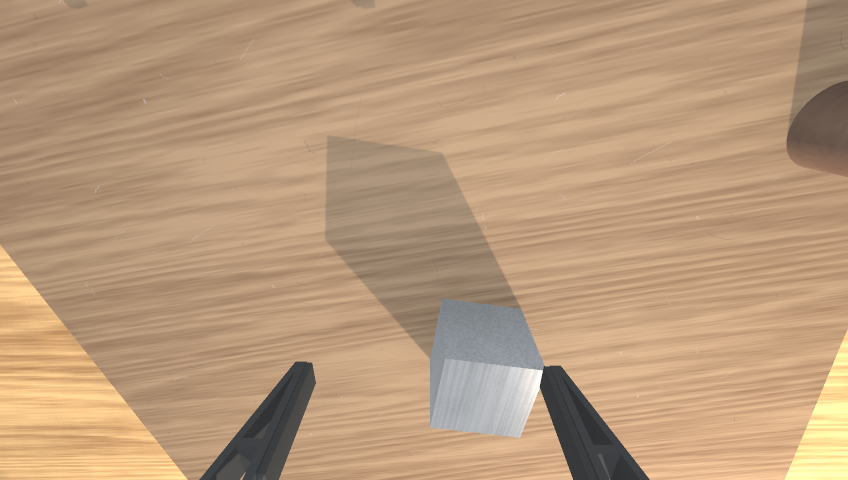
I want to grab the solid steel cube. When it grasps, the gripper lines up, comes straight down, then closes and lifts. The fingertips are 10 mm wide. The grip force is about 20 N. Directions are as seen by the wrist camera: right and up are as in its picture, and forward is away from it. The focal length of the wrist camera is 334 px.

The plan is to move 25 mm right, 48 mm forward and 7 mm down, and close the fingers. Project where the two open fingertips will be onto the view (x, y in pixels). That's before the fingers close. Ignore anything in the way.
(398, 348) and (557, 350)

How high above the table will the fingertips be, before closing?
15 mm

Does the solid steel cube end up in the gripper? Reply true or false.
true

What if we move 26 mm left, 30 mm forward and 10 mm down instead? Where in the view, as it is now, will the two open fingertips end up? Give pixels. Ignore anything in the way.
(276, 368) and (454, 371)

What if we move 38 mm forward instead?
(341, 340) and (511, 342)

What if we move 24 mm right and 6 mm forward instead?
(388, 365) and (604, 369)

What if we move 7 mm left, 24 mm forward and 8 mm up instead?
(317, 329) and (504, 332)
